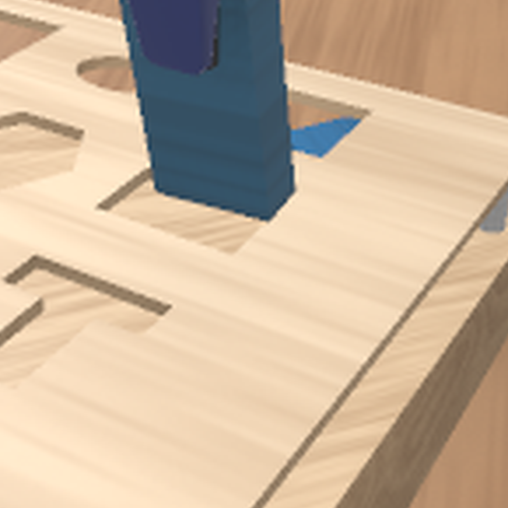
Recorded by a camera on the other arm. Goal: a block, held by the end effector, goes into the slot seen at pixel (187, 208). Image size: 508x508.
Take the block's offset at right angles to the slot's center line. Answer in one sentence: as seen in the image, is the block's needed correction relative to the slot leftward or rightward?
Its needed correction is leftward.
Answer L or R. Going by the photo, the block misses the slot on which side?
R
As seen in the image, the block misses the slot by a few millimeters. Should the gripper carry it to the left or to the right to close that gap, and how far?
To the left, 6 mm
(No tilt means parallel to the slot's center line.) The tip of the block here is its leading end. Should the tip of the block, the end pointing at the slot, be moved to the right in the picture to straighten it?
No
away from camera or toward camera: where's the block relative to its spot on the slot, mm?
toward camera, 17 mm
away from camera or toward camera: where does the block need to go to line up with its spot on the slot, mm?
away from camera, 17 mm
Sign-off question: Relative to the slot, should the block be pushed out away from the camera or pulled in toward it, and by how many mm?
Out away from the camera, 17 mm
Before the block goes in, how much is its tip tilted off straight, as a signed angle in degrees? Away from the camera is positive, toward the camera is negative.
+4°
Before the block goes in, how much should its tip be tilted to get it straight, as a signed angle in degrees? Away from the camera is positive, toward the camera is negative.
-4°
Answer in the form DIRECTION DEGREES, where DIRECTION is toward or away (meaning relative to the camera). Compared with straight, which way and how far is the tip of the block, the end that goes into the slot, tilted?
away 4
